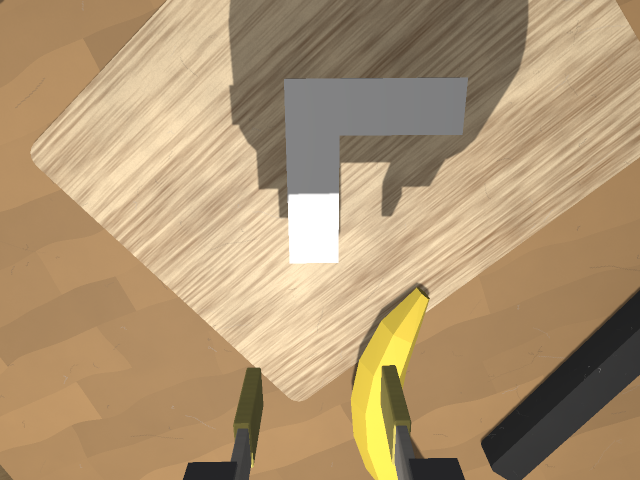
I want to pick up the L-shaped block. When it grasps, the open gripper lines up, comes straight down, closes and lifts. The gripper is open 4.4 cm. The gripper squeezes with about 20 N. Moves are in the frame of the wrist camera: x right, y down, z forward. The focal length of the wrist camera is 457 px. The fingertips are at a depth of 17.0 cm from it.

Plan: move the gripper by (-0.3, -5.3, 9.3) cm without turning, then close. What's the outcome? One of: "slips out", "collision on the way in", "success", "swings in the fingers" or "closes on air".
success

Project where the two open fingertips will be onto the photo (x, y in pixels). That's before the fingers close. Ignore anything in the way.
(277, 242) and (354, 241)

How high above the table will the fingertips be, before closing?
1.6 cm

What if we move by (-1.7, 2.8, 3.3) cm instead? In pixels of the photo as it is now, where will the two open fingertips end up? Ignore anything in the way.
(234, 425) and (333, 423)

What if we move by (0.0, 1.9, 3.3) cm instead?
(271, 406) and (370, 404)

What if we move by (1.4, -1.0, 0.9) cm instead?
(301, 352) and (413, 351)

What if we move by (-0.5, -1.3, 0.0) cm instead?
(250, 350) and (368, 348)
